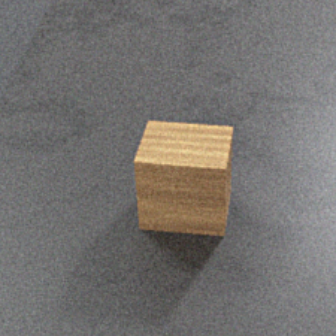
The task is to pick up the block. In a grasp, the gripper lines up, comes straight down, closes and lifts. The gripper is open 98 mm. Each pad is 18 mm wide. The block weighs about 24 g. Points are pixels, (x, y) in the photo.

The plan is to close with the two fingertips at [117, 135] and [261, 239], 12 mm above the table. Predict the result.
It's held firmly, and lifts cleanly.
